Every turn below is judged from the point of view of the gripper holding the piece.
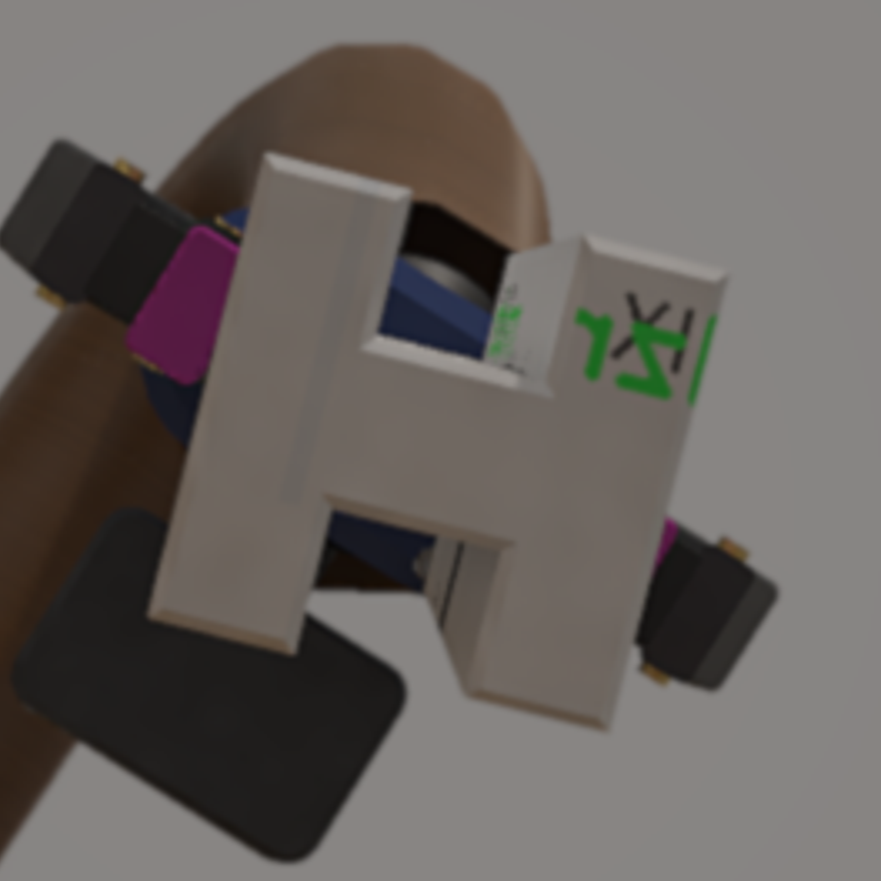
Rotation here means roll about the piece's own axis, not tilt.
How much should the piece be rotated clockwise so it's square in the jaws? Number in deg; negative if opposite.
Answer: -18
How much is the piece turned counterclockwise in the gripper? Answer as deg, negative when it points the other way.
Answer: -18
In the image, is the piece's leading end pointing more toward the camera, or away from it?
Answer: toward
